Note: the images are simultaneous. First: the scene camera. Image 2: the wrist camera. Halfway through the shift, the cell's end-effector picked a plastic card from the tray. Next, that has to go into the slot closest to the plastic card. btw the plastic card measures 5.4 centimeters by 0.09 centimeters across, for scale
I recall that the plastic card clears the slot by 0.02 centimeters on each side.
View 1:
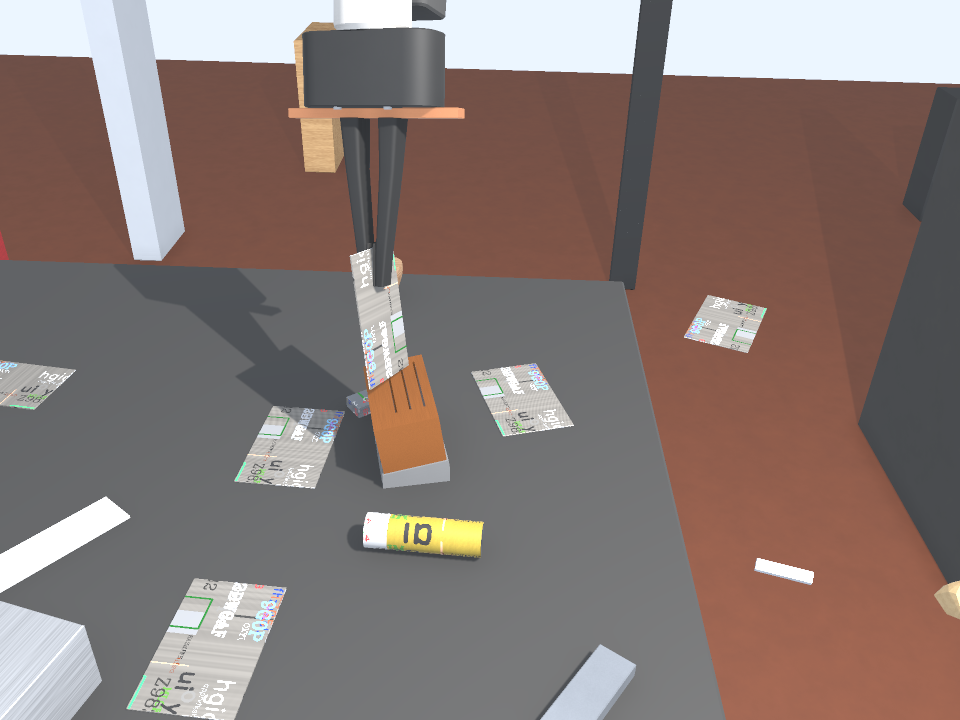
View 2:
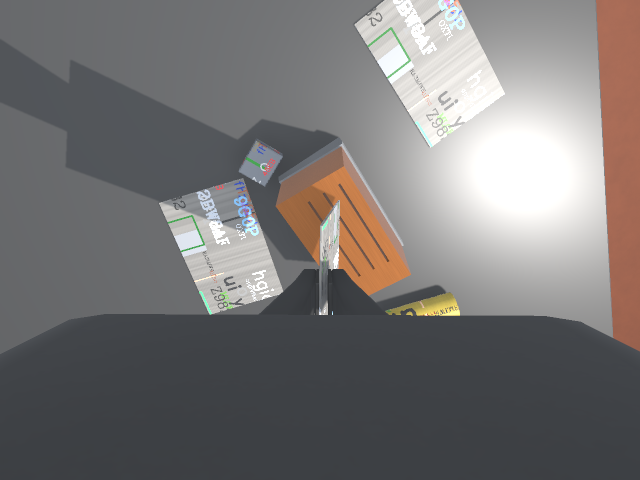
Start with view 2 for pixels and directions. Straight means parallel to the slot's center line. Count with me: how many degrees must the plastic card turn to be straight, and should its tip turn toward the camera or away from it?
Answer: 18 degrees, toward the camera.

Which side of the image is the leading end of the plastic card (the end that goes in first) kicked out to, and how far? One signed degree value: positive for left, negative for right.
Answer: -5°

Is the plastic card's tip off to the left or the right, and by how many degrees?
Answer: The right, 5°

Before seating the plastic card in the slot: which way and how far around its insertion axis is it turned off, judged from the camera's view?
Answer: clockwise 32°

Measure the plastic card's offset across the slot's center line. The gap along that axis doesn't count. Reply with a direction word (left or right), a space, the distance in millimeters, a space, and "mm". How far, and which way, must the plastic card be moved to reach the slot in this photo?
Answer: left 1 mm

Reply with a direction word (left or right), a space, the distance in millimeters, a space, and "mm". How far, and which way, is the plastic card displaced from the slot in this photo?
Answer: right 1 mm
